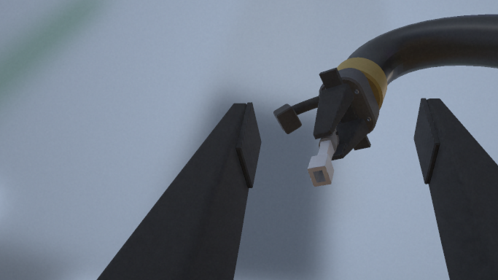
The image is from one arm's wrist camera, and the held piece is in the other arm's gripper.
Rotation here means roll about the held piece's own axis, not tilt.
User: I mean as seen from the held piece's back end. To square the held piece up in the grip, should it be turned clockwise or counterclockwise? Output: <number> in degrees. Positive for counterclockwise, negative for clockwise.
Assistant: -7.2
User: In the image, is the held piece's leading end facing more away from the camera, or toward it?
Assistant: Toward
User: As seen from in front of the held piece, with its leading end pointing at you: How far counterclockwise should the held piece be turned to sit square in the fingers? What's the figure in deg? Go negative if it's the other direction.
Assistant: 7.2
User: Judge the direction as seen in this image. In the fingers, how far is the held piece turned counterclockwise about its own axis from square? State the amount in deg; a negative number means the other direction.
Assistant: -7.2
